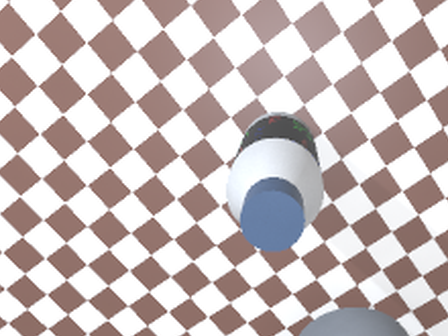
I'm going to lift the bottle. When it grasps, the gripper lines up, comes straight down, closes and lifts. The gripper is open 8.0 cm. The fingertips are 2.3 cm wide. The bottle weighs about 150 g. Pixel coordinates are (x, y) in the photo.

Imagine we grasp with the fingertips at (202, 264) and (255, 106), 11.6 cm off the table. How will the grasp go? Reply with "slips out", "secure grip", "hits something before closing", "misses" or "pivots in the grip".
slips out
